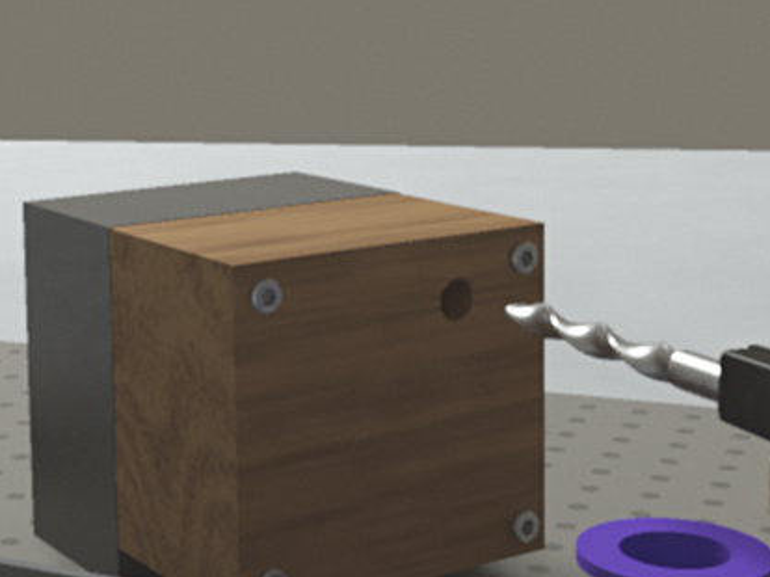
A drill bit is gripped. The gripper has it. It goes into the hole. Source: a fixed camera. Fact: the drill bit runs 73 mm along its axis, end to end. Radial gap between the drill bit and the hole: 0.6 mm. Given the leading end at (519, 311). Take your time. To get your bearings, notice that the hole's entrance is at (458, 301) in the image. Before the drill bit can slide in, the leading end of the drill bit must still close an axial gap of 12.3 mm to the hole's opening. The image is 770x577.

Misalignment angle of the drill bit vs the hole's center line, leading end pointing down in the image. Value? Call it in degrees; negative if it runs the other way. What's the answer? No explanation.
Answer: -3

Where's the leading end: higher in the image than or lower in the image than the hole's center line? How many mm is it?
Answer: Higher, 1.0 mm

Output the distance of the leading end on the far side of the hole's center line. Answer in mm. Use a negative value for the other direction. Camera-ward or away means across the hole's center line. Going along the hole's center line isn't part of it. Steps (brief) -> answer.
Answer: Leading end at (519, 311), hole at (458, 301)
Gap along the axis ≈ 12.3 mm
Pushed straight in, it lands at (470, 298)
Its miss has a component of 11.0 px farther from the camera
Scale that way ≈ 4.55 px/mm
Offset = 11.0 / 4.55 = 2.4 mm
Answer: 2.4

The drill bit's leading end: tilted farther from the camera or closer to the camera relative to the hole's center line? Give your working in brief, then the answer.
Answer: If it were straight, the drill bit would be seen about 43° from end-on
It's seen about 36° from end-on
Its tail end leans 43 - 36 = 7° closer to the camera, so its leading end points farther from the camera
Answer: Farther
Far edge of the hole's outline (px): (474, 305)
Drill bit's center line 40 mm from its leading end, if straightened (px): (708, 362)
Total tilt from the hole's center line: 7°
